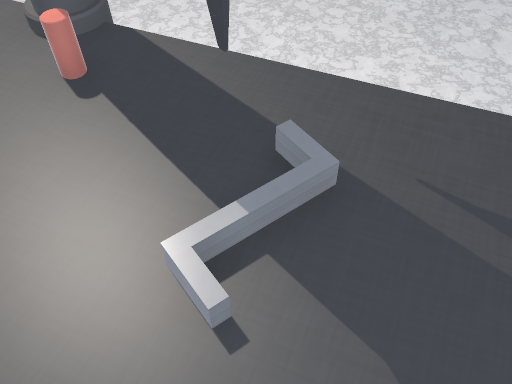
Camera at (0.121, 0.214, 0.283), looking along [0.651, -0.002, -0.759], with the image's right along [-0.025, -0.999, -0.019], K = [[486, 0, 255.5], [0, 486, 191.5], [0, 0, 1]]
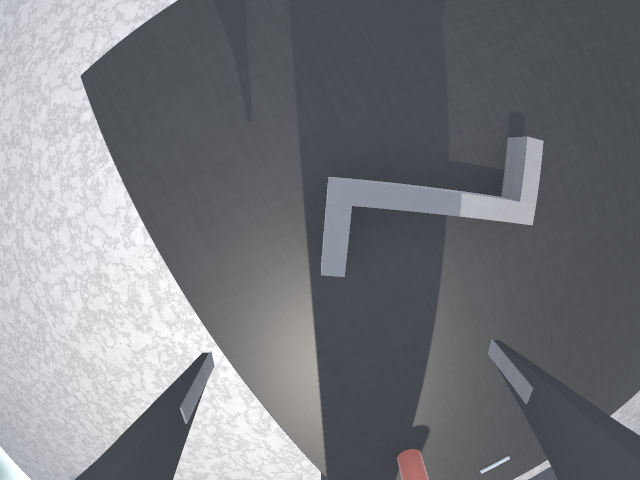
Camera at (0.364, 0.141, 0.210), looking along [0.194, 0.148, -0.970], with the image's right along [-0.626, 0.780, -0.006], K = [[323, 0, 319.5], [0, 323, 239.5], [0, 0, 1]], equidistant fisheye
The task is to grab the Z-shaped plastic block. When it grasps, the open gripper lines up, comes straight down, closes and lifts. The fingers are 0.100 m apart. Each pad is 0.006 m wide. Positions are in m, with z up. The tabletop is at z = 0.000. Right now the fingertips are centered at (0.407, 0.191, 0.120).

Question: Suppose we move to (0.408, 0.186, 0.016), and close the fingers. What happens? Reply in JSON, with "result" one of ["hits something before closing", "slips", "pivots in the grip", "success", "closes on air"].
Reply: {"result": "success"}

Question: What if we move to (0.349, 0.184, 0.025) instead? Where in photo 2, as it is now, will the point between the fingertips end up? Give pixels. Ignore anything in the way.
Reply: (394, 187)

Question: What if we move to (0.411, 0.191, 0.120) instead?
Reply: (347, 368)
